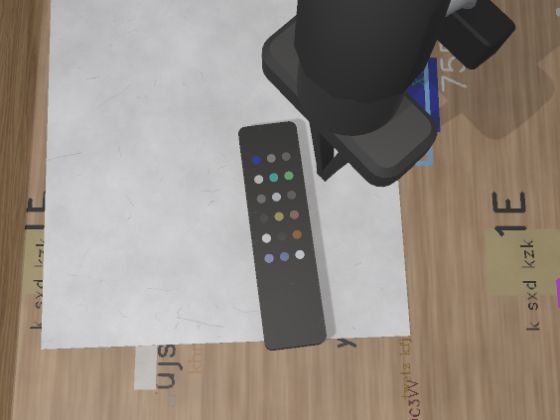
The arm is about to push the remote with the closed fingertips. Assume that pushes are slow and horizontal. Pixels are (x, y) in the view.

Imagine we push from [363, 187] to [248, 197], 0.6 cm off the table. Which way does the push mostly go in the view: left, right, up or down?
left

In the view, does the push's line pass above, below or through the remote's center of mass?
Above it

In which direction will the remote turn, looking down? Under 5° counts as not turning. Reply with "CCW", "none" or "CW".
CCW
